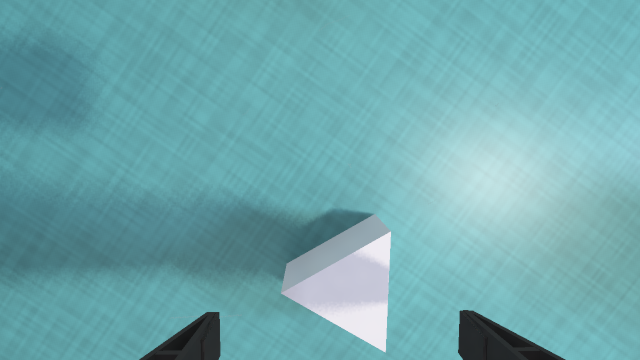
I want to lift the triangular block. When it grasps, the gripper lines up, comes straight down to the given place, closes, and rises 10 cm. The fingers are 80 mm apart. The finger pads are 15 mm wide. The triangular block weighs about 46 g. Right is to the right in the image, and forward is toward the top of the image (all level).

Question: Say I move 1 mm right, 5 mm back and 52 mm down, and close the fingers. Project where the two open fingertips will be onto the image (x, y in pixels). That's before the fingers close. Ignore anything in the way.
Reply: (249, 289) and (418, 288)

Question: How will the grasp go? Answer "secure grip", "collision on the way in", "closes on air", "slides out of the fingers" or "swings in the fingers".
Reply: secure grip
